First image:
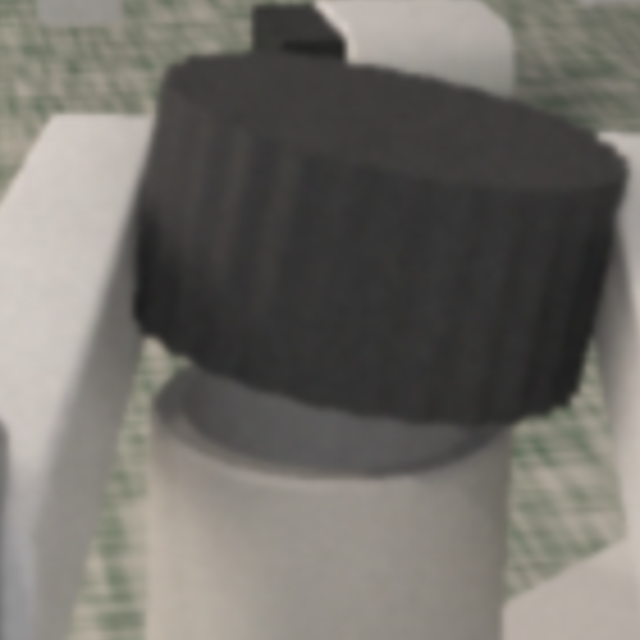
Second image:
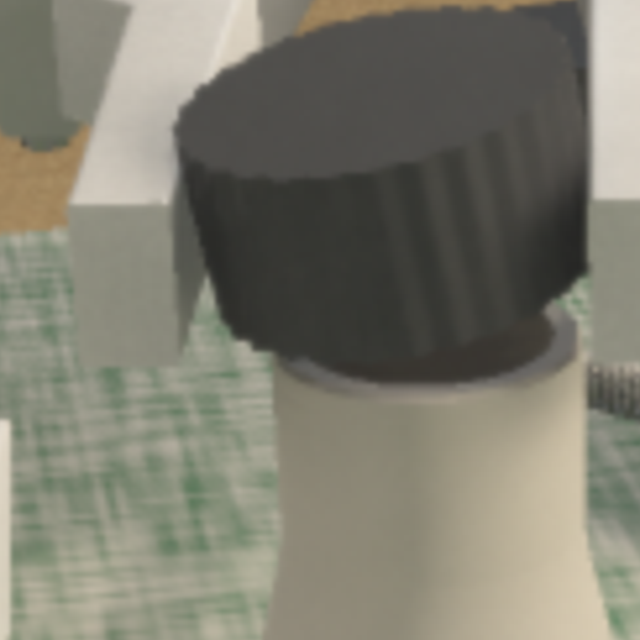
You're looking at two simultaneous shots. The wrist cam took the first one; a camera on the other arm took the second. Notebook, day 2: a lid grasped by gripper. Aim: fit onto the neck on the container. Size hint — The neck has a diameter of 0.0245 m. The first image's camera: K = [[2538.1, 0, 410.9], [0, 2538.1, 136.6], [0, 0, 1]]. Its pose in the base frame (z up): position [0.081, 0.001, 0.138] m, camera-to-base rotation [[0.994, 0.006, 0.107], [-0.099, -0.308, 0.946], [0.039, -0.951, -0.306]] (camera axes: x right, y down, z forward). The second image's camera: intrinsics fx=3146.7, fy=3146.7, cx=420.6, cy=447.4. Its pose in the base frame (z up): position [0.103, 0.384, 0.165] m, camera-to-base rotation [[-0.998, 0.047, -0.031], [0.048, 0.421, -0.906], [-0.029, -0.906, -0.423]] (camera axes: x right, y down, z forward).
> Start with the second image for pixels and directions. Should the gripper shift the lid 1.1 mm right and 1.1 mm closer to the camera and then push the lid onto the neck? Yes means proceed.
No. Tilt the lid's rear end 10° right and 4° farther from the camera, pivoting on its lower end. Then make that move, and push it straight on.

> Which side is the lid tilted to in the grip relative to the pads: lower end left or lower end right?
right
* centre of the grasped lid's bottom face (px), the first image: (351, 337)
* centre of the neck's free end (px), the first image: (332, 404)
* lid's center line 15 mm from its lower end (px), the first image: (397, 120)
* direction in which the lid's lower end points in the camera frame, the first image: [-0.20, 0.95, 0.22]
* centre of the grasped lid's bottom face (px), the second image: (410, 266)
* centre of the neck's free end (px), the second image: (426, 334)
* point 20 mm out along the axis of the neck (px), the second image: (419, 90)
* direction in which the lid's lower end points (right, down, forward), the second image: [0.20, 0.86, 0.48]
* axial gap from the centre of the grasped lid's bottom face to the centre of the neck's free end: 5.3 mm
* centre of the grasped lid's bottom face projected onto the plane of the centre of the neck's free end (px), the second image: (412, 329)
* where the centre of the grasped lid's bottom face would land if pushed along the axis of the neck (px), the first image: (349, 411)
